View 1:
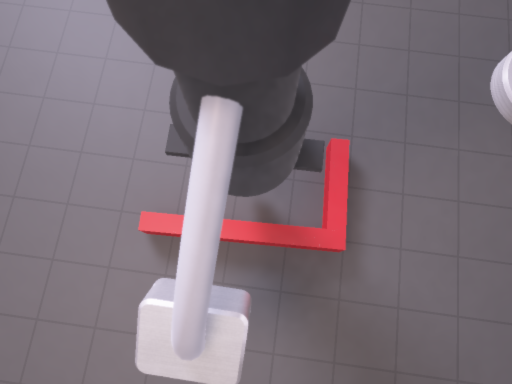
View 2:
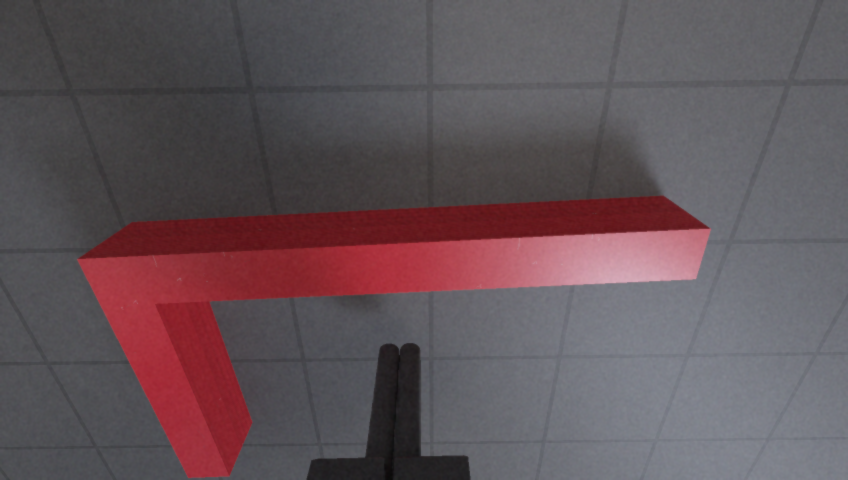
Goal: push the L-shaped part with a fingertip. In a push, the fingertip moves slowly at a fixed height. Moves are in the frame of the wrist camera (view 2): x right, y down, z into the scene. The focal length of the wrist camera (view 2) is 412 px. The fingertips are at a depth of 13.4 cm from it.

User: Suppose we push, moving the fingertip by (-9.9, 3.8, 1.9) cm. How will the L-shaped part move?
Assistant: It slides, and turns clockwise by about 15° (seen from above).

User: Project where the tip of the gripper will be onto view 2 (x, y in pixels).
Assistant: (135, 448)

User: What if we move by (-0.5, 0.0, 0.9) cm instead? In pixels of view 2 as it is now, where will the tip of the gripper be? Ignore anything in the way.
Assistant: (388, 352)

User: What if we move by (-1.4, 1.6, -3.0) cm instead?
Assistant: (336, 461)
